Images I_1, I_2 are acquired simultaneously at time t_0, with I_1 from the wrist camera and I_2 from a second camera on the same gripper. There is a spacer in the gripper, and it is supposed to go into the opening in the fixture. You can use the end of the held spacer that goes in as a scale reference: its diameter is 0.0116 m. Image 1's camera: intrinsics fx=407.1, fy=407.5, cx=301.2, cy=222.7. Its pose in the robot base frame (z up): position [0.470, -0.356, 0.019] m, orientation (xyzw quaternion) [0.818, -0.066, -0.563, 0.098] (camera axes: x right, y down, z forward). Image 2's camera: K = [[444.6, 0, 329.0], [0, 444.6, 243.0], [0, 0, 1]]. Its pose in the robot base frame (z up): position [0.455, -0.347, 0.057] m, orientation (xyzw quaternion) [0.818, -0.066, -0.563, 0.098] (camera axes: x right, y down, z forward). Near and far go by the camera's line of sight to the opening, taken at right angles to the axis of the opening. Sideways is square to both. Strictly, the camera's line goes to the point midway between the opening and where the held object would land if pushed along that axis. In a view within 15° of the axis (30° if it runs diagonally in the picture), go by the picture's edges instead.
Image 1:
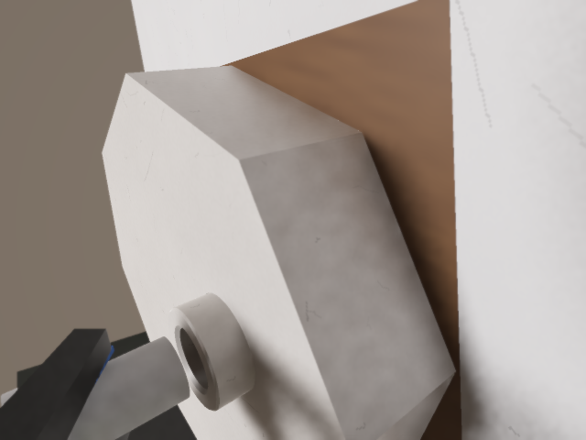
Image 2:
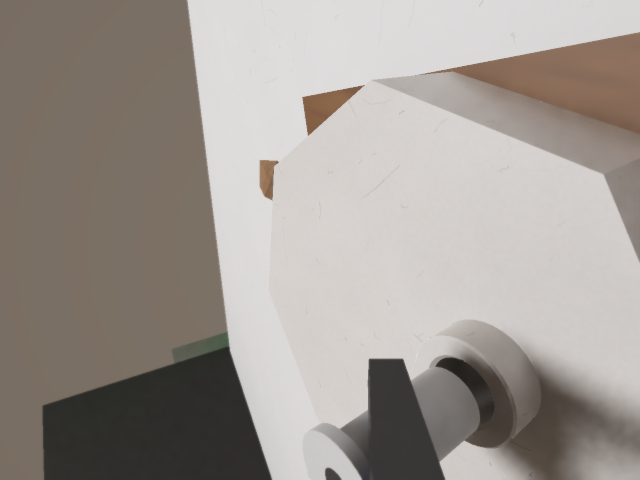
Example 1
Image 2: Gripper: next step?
It's lined up and straight, so push it straight in.
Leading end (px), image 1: (175, 367)
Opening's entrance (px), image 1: (190, 359)
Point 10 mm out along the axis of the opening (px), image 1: (134, 387)
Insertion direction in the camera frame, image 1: [0.78, -0.28, 0.56]
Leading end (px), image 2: (448, 400)
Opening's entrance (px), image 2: (459, 392)
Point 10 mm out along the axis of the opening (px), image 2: (419, 423)
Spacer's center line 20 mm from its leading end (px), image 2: (357, 470)
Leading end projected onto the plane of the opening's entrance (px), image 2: (459, 392)
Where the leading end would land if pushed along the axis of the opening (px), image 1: (190, 359)
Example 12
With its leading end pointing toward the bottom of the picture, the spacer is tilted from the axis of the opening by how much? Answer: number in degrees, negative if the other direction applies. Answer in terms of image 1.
0
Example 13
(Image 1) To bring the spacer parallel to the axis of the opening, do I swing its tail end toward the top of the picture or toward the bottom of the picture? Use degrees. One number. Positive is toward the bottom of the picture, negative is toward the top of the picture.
0
